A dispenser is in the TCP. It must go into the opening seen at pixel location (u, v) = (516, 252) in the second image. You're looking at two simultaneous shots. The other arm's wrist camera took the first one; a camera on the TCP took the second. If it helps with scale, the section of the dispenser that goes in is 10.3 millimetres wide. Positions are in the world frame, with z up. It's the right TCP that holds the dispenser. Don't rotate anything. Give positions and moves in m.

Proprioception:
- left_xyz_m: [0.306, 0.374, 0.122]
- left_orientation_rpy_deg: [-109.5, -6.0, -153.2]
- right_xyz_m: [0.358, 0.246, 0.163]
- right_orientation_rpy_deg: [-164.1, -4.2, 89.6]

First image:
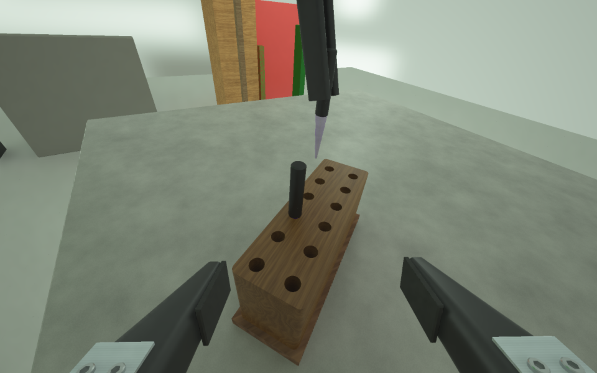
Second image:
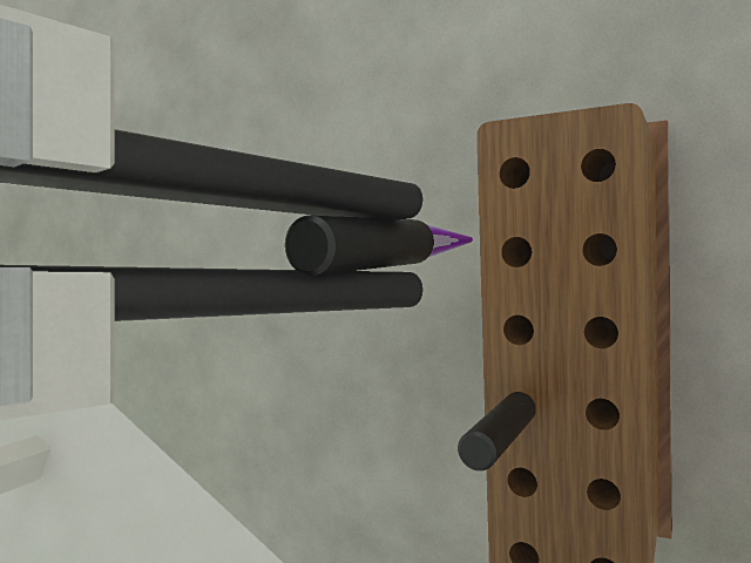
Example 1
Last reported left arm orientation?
[-109.5, -6.0, -153.2]

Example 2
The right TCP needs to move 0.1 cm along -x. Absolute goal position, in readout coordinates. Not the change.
[0.357, 0.246, 0.163]
